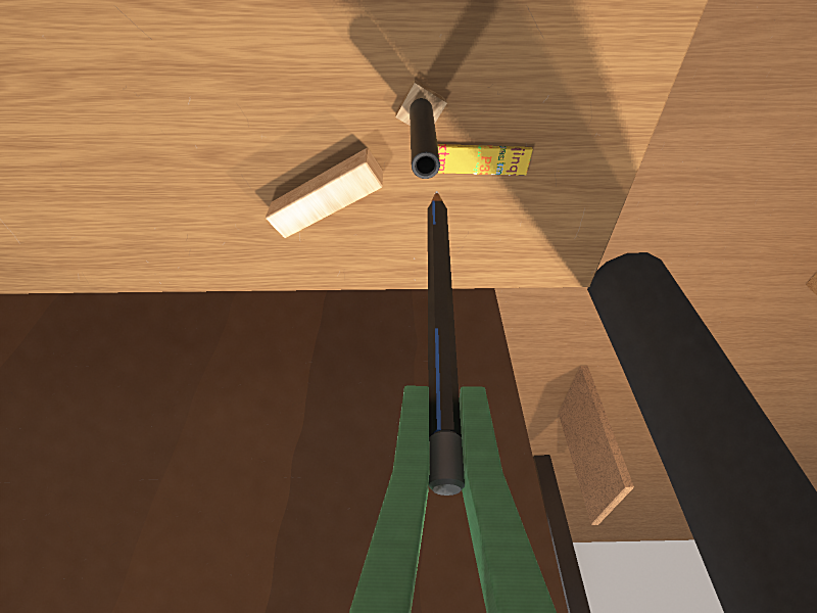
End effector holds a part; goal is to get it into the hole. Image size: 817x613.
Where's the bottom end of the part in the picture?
[436, 191]
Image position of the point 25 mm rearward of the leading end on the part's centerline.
[437, 220]
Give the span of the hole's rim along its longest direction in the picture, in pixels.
19 px
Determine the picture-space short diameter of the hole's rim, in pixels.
17 px
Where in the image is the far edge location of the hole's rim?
[426, 174]
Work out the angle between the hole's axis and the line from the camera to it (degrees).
27°
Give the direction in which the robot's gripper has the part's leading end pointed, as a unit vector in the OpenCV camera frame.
[0.02, -0.71, 0.70]
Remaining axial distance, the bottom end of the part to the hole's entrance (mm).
26 mm
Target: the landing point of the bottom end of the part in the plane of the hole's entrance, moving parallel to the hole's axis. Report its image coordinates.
[433, 165]
